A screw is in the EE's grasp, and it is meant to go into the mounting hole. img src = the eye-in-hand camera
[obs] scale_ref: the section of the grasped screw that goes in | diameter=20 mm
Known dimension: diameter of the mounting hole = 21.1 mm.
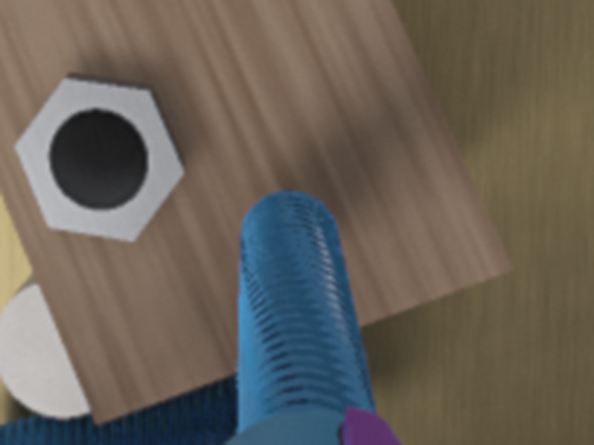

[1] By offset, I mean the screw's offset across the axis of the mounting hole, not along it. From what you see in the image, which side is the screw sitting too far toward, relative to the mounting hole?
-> The right

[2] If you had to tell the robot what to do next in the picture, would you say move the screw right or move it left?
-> I'd say move it left.
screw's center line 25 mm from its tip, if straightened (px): (290, 292)

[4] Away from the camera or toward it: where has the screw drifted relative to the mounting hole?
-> Away from it
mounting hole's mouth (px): (98, 159)
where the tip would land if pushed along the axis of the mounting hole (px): (289, 231)
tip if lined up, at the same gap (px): (95, 164)

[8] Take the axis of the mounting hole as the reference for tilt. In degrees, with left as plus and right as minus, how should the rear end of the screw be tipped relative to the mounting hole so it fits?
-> +2.4°
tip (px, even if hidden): (289, 237)
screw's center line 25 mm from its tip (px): (295, 296)
